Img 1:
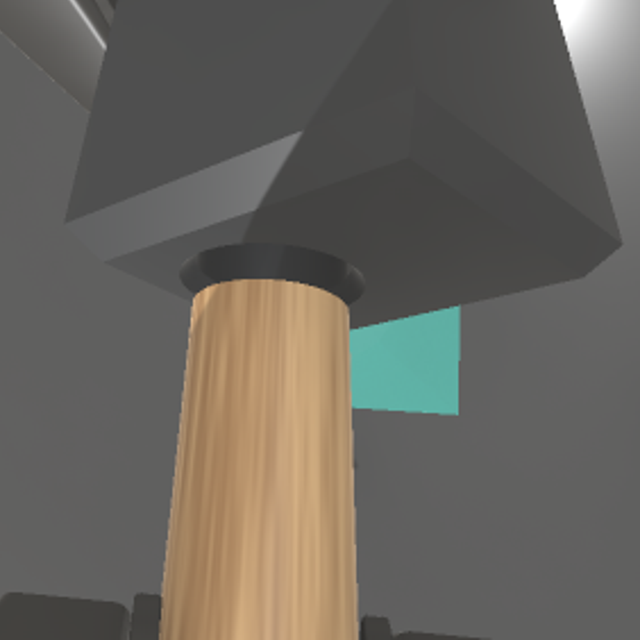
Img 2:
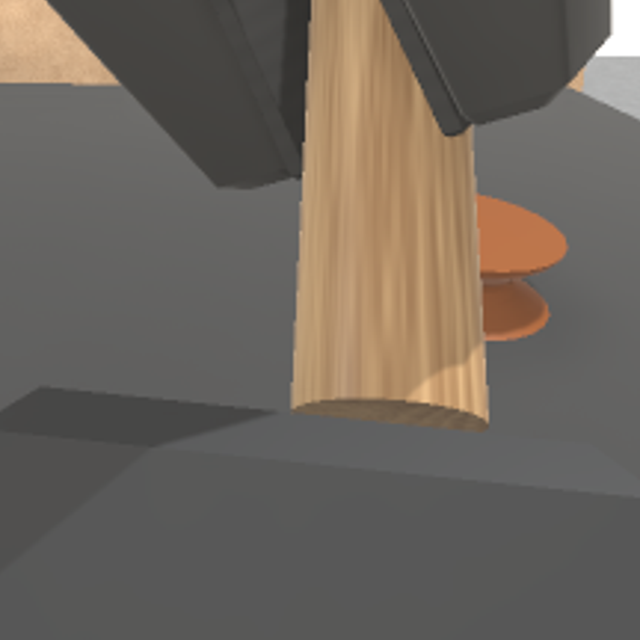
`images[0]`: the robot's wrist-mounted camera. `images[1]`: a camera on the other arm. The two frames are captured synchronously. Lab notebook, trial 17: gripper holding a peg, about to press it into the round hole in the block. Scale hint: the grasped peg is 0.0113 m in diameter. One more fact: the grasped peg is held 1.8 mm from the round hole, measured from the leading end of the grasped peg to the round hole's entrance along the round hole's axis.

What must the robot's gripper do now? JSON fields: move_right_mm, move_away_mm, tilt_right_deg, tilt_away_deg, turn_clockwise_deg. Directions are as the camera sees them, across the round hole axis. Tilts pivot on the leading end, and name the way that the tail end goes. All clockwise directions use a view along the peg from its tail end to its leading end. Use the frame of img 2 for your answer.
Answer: {"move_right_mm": 0.0, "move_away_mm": 0.1, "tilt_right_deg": 0, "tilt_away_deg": 0, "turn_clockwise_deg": 0}

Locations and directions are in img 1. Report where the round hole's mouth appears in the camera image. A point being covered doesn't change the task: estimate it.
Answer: (271, 282)

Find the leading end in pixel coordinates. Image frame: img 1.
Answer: (270, 309)

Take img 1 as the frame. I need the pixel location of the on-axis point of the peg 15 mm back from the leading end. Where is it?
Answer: (259, 598)

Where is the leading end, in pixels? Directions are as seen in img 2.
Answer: (388, 420)

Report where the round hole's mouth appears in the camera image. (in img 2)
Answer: (388, 457)

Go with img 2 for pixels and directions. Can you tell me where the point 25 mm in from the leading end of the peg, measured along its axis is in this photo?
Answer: (387, 37)

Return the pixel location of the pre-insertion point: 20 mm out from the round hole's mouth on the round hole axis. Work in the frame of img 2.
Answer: (388, 126)

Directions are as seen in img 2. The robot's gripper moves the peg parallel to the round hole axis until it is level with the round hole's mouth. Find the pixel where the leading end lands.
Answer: (388, 456)

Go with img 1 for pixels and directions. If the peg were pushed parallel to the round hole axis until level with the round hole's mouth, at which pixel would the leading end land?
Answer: (271, 281)
